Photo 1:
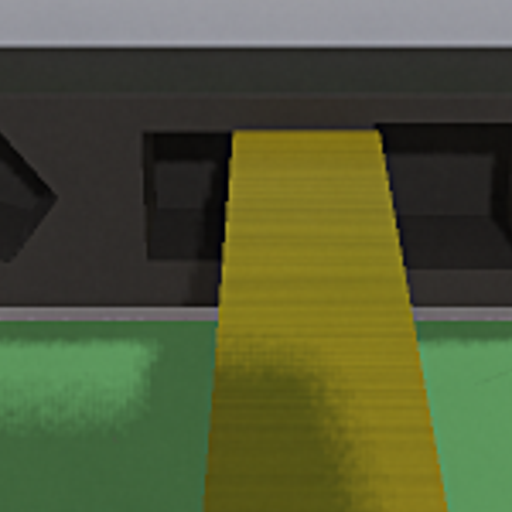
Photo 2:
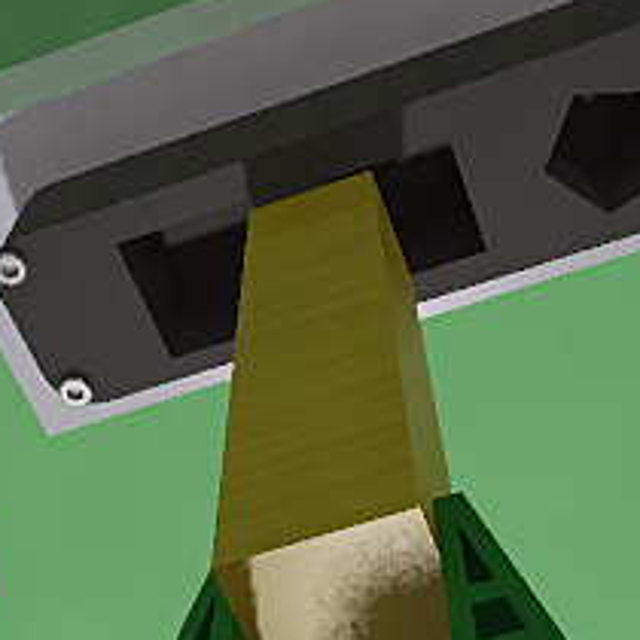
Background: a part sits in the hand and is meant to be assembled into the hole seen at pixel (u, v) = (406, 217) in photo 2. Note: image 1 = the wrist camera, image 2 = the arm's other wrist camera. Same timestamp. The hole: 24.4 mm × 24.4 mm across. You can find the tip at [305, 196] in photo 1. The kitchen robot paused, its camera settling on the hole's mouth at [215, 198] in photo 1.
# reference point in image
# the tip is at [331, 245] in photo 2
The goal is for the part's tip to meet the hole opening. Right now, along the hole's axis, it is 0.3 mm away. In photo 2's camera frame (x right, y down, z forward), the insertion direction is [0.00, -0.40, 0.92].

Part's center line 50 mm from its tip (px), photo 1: [312, 366]
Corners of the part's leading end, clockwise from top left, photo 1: [233, 131], [379, 131], [374, 258], [235, 258]
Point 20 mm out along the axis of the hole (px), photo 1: [210, 255]
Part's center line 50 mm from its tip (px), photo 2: [339, 393]
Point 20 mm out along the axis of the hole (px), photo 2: [416, 266]
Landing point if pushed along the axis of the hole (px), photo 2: [331, 244]
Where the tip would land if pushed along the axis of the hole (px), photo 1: [305, 195]
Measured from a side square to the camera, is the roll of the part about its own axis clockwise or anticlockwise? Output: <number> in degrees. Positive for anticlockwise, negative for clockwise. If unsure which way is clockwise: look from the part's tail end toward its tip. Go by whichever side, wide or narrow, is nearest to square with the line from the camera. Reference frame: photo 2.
17
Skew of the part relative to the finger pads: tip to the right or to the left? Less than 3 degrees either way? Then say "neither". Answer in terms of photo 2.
neither
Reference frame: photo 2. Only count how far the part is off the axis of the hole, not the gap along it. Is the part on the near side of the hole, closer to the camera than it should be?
No
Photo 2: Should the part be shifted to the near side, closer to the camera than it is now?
Yes
